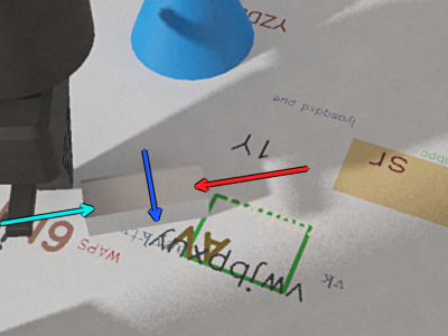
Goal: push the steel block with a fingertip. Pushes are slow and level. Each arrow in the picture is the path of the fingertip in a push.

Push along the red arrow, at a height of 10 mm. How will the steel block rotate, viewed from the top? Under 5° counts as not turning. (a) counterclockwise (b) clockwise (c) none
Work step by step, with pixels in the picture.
The push goes from (306, 168) to (196, 186).
In the picture, it goes mostly left.
The center of mass is at (145, 198). Projected to the push's height, it's at (144, 194).
The push's line passes through the center of mass.
Pushing left, through the center of mass, slides it with almost no turn.
Answer: c
